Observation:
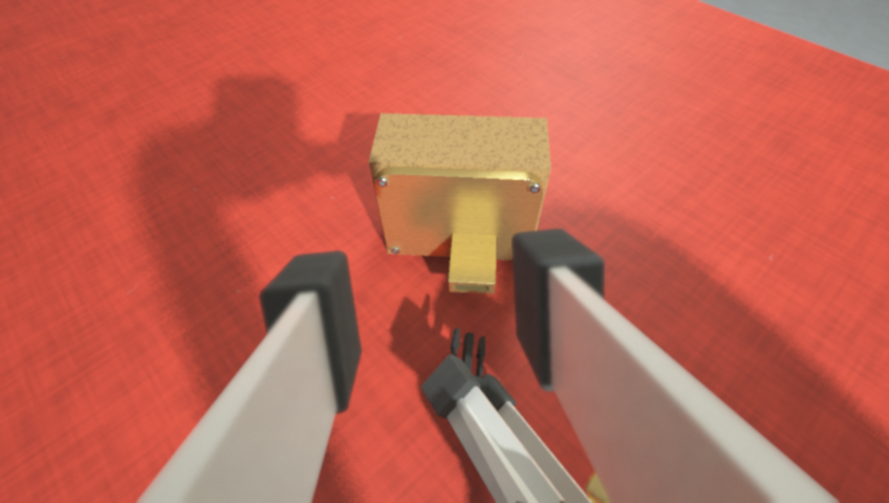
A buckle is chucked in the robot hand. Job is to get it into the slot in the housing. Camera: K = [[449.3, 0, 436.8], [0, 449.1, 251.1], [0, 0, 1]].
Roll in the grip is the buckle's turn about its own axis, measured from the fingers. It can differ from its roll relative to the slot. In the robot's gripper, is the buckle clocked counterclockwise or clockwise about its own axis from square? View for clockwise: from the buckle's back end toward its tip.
counterclockwise

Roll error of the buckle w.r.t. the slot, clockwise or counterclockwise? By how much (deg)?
25° clockwise

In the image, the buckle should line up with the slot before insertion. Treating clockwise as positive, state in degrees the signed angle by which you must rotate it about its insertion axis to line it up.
-25°

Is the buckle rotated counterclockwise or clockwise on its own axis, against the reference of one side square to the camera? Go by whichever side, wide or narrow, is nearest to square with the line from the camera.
clockwise

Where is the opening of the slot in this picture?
(471, 287)

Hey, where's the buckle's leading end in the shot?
(469, 333)

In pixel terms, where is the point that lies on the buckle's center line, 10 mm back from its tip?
(467, 350)

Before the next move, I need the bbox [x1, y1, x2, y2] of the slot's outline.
[454, 284, 489, 291]

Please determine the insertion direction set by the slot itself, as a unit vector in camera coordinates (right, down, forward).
[0.09, -0.81, 0.57]

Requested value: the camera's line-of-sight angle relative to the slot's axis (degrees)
59

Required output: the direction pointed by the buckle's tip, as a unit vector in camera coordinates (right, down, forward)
[0.13, -0.78, 0.61]

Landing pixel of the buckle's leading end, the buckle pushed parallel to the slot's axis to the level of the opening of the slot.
(471, 287)

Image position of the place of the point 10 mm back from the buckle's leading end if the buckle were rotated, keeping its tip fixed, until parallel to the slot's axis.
(468, 351)
